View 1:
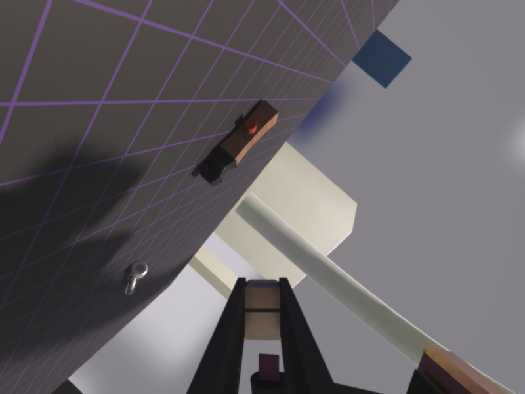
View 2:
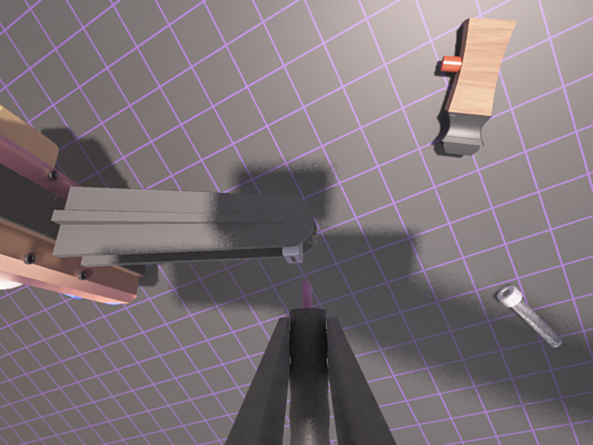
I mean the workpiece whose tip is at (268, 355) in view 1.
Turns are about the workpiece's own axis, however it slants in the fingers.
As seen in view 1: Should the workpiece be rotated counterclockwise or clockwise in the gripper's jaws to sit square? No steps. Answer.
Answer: Counterclockwise
